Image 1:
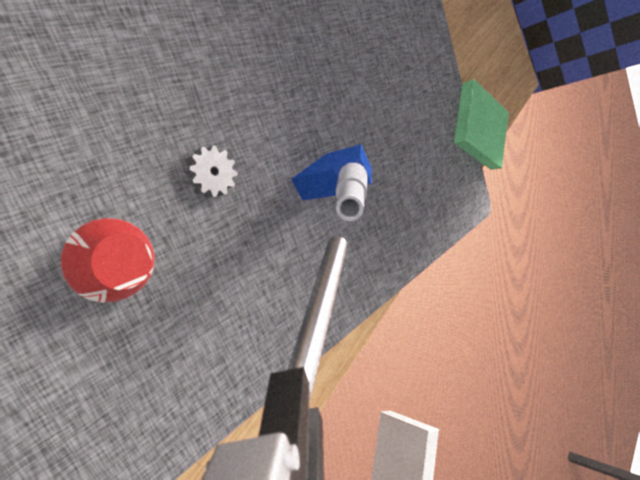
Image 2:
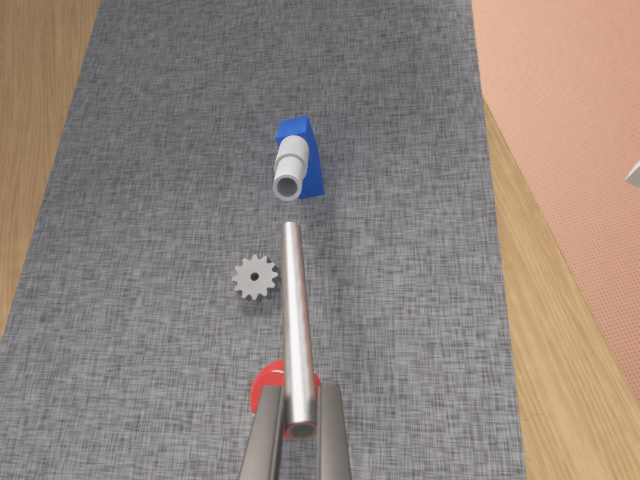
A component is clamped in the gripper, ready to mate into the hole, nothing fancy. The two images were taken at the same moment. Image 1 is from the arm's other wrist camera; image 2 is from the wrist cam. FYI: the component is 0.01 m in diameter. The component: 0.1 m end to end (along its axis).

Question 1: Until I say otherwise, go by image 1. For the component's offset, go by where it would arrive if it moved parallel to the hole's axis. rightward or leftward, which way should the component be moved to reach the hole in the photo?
rightward
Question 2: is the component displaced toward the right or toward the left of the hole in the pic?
toward the left
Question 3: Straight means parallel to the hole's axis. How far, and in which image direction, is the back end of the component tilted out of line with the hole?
4.4° to the left
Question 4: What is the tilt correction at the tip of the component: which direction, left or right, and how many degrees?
Left, 4.4°
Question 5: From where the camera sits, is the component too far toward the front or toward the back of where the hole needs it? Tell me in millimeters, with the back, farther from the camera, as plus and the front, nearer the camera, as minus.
+5.9 mm
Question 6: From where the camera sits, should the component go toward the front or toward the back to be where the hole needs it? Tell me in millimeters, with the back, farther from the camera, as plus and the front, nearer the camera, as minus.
-5.9 mm
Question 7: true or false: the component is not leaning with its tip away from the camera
true
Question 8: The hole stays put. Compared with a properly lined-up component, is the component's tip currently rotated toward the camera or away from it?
The tip is rotated 7.5° toward the camera.
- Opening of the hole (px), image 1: [349, 208]
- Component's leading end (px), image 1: [337, 244]
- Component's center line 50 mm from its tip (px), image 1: [318, 312]
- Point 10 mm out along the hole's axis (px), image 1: [349, 215]
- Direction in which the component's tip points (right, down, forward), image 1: [0.19, -0.53, 0.83]
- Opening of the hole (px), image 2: [287, 187]
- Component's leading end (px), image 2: [290, 230]
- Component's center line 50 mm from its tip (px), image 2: [295, 306]
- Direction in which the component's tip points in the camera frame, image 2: [-0.10, -0.59, 0.80]
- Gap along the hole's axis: 36.4 mm
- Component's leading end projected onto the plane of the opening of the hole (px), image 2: [295, 197]
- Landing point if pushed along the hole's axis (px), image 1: [341, 217]
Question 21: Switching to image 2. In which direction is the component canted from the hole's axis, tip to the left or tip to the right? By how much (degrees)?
Left, 6.7°
